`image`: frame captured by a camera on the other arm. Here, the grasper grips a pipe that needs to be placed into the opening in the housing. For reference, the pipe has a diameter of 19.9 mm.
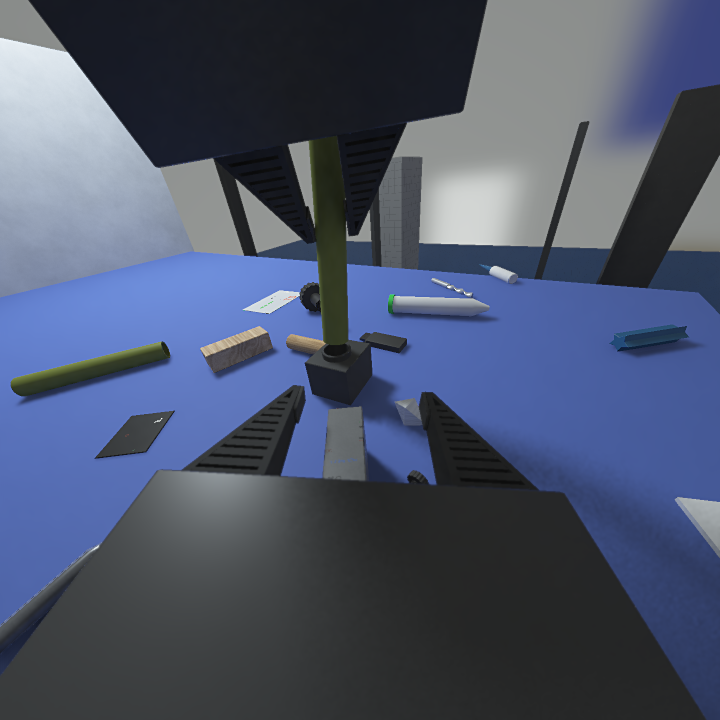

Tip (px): (335, 339)
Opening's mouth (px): (336, 349)
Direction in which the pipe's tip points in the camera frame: [0.00, 0.88, 0.48]

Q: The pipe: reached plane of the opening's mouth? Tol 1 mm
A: No
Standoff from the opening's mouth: 8.5 mm
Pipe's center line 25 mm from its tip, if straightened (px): (331, 309)
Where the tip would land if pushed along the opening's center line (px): (337, 349)

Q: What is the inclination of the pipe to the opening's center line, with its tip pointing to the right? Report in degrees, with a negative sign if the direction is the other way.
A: -6

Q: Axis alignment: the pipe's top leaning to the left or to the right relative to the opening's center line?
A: Right

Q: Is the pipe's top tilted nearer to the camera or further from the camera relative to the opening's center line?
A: Further
